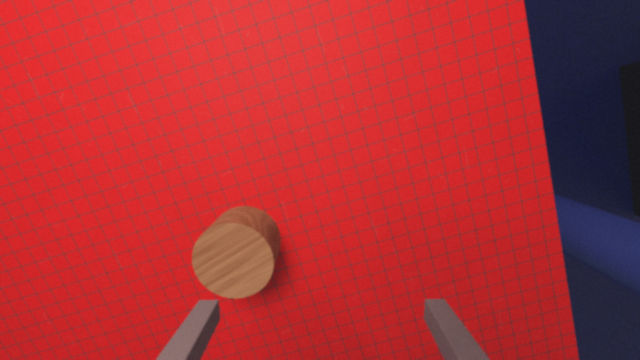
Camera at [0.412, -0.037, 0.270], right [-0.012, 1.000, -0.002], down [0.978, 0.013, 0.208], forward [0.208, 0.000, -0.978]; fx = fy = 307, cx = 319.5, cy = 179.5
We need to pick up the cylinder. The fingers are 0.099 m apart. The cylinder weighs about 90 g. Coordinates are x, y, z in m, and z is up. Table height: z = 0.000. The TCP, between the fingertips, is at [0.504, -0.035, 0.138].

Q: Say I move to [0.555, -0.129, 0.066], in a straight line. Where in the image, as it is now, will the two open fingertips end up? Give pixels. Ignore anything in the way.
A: [129, 310] and [261, 309]

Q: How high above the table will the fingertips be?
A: 0.066 m

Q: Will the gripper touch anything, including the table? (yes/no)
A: no
